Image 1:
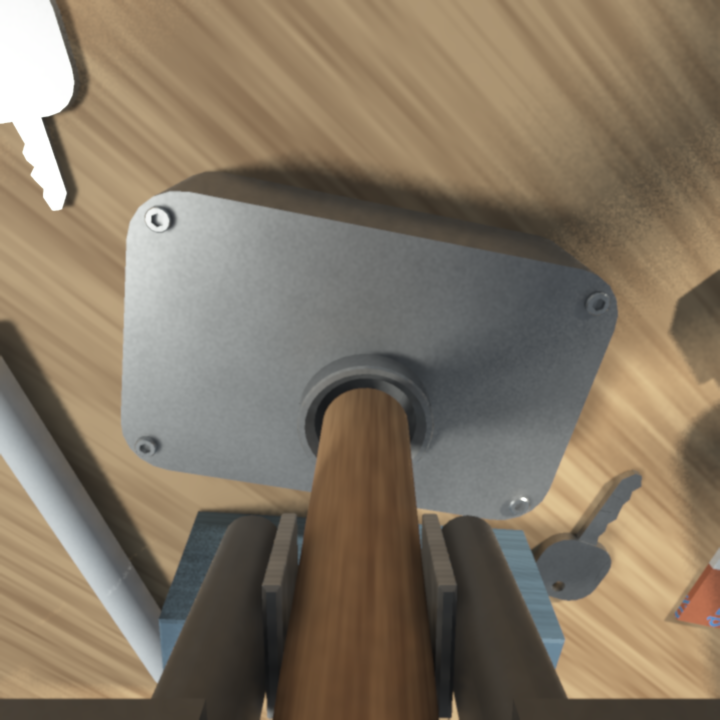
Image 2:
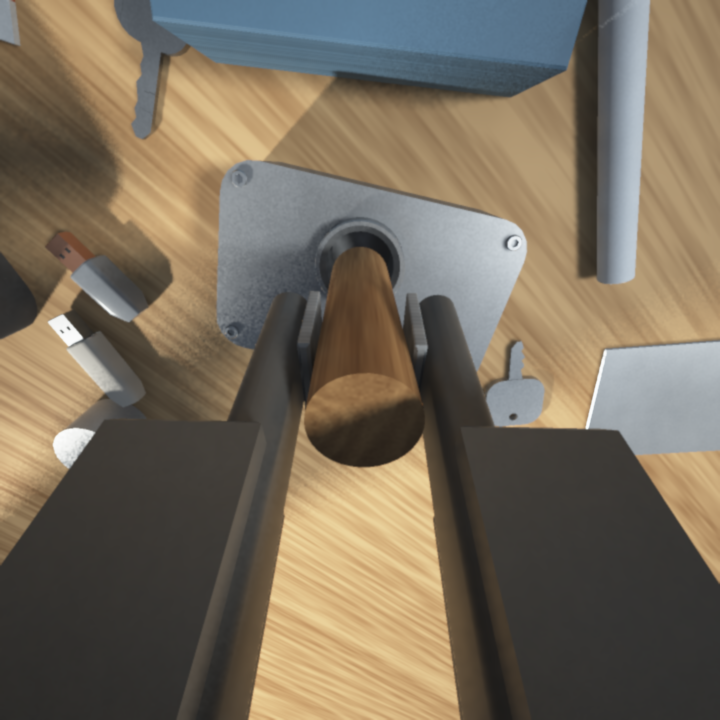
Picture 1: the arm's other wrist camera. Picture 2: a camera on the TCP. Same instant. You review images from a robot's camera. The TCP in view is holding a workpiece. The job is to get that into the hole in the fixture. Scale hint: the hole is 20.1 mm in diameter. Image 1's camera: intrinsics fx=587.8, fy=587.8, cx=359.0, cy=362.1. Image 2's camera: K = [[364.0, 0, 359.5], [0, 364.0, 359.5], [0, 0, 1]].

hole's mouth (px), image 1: (365, 428)
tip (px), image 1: (365, 426)
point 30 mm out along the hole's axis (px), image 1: (369, 534)
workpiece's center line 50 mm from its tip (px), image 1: (358, 645)
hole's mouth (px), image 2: (359, 268)
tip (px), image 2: (359, 275)
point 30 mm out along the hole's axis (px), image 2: (356, 301)
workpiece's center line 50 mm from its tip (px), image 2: (362, 362)
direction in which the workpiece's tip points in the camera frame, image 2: [-0.01, -0.50, 0.86]
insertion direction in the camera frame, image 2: [0.03, -0.47, 0.88]
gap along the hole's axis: 1.9 mm
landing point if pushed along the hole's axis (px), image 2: (359, 273)
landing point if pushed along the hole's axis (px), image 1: (365, 421)
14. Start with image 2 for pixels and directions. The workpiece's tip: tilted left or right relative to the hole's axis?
left
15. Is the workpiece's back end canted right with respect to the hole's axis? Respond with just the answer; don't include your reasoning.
yes
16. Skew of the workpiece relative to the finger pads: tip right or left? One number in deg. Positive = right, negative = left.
-1
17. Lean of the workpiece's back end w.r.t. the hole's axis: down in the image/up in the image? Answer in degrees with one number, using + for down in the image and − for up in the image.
2
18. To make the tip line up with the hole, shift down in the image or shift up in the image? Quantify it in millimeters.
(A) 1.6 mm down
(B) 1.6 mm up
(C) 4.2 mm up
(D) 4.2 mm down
B
